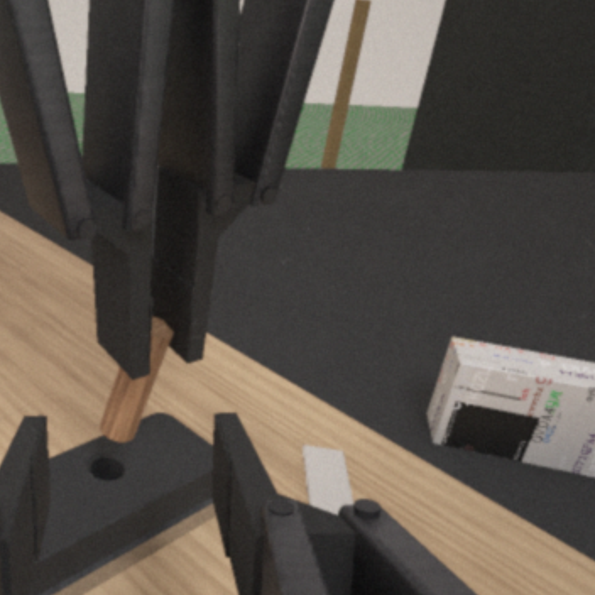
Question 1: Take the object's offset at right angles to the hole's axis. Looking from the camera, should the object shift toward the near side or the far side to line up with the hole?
Far side

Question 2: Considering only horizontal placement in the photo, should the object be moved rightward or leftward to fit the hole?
It should be moved leftward.

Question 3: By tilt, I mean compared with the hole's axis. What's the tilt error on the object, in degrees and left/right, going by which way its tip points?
12° left
